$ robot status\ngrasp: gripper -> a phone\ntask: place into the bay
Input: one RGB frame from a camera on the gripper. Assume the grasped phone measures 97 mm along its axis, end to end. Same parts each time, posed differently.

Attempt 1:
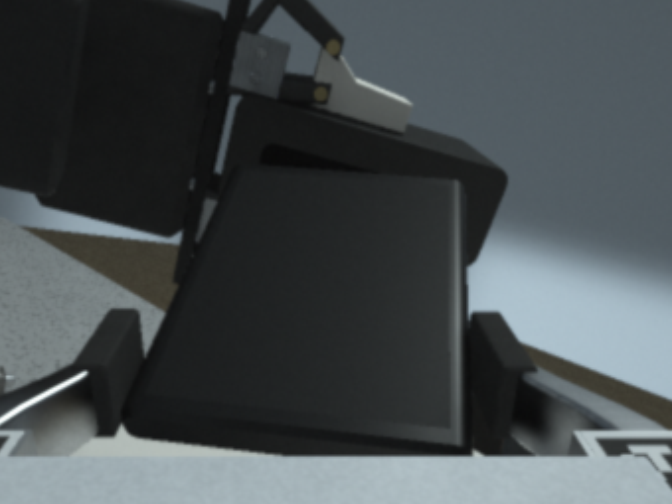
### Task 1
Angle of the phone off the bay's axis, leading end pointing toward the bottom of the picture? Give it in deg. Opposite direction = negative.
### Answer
-19
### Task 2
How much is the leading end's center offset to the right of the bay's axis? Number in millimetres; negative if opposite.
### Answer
-7
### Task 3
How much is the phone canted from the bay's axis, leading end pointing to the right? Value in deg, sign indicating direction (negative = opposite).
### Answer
10

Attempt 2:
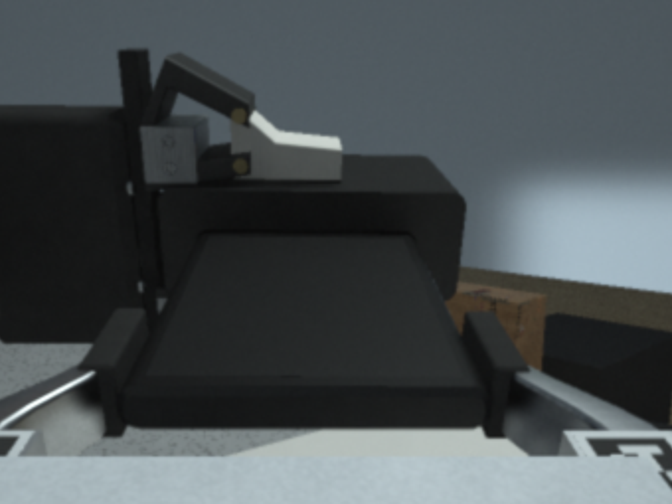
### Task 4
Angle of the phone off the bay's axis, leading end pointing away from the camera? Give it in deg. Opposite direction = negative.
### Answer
0
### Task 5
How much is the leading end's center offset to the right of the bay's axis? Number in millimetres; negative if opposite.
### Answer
0
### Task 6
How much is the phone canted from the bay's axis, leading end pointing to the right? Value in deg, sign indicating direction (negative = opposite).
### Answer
0
